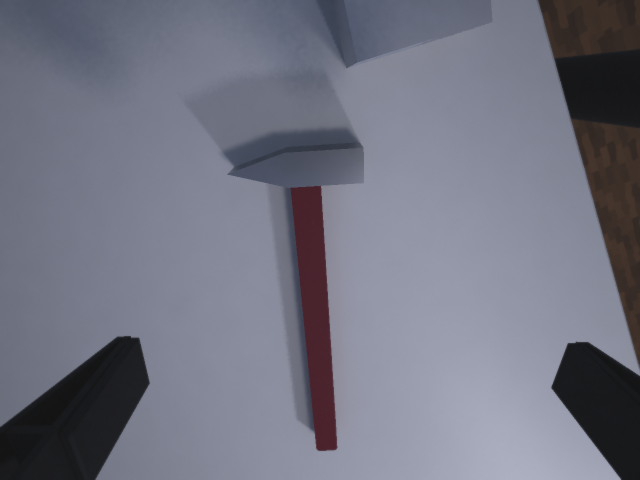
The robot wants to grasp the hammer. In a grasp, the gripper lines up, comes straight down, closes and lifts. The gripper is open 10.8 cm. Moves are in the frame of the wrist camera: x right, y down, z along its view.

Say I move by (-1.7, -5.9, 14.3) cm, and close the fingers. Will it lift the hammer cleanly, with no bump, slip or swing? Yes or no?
Yes

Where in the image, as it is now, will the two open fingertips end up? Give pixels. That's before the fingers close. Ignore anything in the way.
(225, 197) and (388, 200)

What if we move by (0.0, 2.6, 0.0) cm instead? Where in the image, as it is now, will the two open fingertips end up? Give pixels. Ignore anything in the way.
(145, 458) and (558, 462)

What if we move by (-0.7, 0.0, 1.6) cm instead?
(149, 342) and (501, 346)
